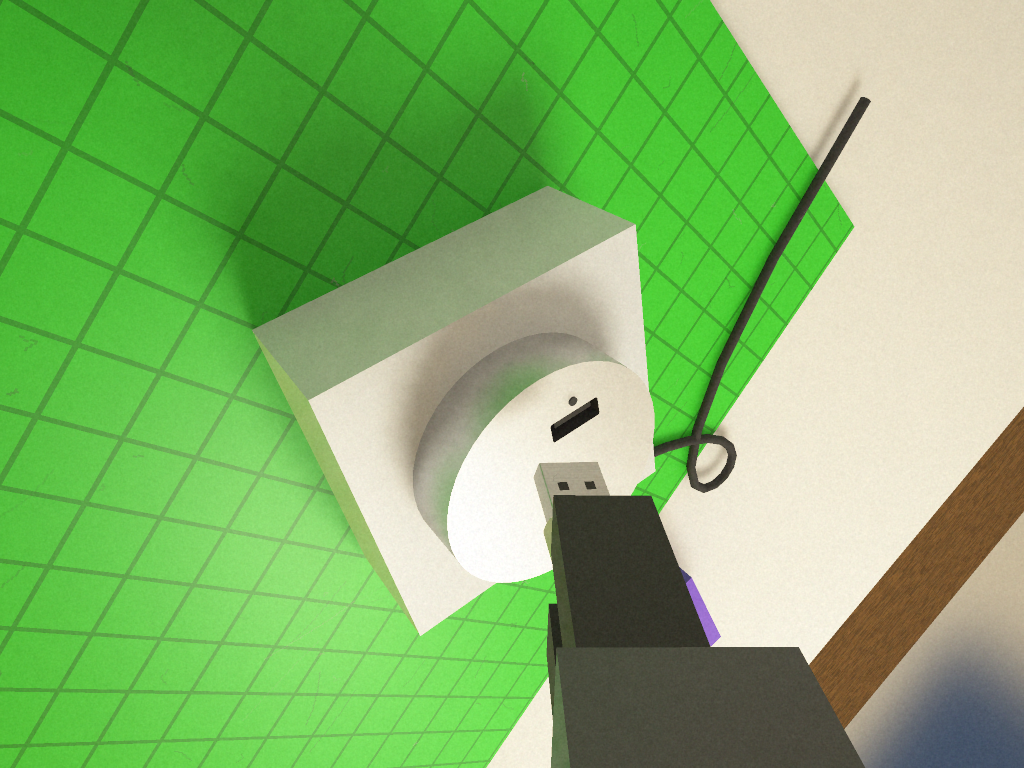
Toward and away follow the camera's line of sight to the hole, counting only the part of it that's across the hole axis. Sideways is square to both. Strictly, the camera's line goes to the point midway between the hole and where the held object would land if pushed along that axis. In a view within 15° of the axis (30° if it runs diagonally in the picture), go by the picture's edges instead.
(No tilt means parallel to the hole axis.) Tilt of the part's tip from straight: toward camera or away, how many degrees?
Away, 3.7°
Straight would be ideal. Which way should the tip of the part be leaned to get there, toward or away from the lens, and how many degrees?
Toward the lens, 3.7°
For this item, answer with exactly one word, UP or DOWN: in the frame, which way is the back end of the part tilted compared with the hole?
DOWN
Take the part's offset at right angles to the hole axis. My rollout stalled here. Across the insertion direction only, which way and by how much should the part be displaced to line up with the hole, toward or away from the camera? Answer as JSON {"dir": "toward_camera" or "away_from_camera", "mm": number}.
{"dir": "away_from_camera", "mm": 8.0}
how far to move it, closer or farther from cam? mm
farther, 8.0 mm
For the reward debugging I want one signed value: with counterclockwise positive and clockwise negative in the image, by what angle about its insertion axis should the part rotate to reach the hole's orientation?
20.4°
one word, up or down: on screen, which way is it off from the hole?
down
